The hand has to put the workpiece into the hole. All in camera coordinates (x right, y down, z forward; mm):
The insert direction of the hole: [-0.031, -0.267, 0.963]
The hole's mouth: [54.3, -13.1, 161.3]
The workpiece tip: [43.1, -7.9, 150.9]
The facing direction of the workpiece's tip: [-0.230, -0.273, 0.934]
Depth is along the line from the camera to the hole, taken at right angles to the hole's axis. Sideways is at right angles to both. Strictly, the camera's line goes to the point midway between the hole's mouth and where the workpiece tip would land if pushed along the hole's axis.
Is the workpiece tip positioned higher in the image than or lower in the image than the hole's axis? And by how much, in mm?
lower, 7.8 mm
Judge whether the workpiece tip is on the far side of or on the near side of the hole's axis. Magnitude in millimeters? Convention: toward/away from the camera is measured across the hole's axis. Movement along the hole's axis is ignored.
near side, 8.8 mm
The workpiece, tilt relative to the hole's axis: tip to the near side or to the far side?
near side
